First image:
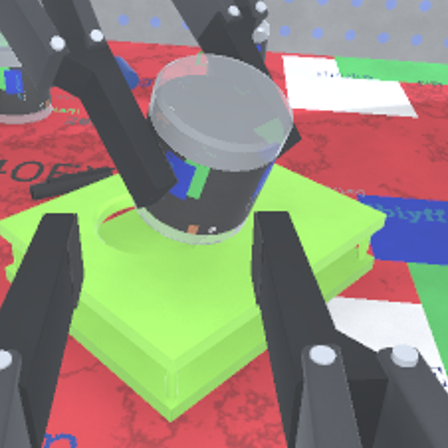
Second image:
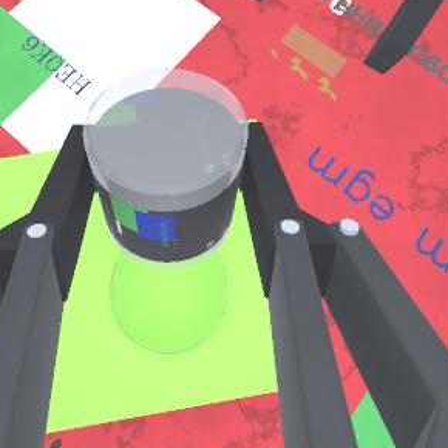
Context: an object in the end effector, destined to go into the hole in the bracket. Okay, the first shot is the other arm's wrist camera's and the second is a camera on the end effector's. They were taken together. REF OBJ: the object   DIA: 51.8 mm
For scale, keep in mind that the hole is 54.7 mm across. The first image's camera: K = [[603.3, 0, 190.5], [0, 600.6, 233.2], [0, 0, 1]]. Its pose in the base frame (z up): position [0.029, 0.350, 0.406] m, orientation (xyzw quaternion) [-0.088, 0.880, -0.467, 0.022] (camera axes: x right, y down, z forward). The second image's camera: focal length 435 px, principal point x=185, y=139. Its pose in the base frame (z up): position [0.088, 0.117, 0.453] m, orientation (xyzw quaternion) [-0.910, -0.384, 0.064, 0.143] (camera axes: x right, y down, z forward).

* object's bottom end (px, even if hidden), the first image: x=189, y=199
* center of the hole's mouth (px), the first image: x=152, y=220
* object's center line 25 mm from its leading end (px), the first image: x=204, y=158
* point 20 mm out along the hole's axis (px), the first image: x=152, y=185
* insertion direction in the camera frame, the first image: [-0.04, 0.83, 0.56]
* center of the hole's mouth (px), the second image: x=168, y=288
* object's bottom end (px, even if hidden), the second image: x=169, y=210
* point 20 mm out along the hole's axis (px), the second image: x=166, y=289
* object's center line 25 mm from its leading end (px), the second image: x=168, y=177
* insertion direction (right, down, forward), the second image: [0.01, 0.31, 0.95]
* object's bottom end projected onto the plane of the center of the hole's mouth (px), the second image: x=172, y=220
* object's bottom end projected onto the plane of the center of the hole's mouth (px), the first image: x=186, y=253

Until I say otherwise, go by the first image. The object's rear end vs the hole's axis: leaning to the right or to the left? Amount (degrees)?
11° right

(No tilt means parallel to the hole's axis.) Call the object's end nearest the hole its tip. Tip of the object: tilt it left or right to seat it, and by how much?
Right by 11°

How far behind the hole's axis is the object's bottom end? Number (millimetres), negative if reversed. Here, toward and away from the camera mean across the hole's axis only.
-26.4

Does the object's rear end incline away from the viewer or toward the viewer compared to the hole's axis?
toward

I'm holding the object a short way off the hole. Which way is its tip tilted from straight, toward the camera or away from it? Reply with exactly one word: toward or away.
away

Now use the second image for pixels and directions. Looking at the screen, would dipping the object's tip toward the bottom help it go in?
No

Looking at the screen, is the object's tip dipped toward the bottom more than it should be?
Yes
